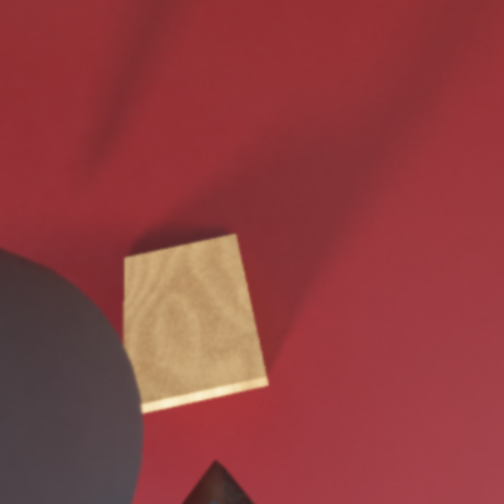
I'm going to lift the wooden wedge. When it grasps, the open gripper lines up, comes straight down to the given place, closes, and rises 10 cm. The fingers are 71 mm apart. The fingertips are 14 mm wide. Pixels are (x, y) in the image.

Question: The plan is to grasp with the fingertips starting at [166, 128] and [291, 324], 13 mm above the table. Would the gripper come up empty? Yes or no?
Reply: Yes
